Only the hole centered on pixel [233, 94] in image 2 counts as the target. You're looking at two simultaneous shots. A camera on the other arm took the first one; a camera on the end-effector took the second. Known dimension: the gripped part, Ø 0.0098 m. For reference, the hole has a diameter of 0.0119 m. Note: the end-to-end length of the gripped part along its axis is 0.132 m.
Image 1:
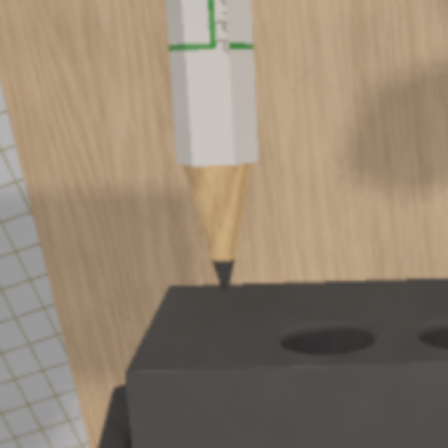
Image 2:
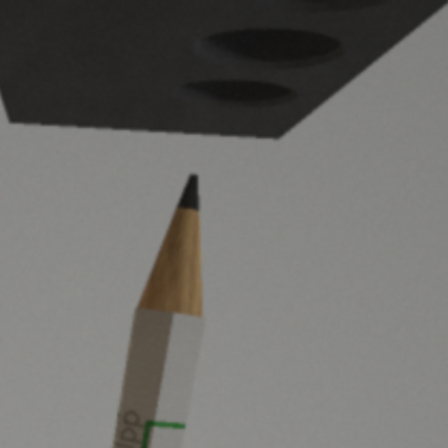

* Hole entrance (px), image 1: (327, 336)
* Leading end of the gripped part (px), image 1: (225, 289)
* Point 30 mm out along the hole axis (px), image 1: (319, 90)
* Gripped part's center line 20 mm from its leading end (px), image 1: (215, 125)
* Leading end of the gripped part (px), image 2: (193, 174)
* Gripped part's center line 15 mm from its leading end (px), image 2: (170, 307)
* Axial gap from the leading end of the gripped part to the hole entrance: 6.0 mm
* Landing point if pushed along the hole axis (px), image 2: (199, 117)
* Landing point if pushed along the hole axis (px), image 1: (228, 334)
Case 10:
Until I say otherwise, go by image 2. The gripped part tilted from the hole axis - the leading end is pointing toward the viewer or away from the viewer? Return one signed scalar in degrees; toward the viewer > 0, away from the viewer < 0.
-1
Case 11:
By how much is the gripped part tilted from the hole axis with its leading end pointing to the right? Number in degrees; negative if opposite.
4
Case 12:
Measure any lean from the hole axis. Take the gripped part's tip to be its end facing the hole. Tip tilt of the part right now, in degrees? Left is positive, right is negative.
-4°
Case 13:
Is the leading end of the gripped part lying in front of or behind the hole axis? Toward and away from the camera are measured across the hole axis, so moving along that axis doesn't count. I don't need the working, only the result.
Behind
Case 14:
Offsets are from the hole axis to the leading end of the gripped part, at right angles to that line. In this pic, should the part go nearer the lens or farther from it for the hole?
Nearer
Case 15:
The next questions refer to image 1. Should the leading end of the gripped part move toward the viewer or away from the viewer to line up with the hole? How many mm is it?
2.6 mm toward
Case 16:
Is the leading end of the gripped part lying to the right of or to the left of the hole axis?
Left
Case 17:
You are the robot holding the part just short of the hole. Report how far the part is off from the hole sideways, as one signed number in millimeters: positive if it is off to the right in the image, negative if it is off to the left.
-12.5 mm
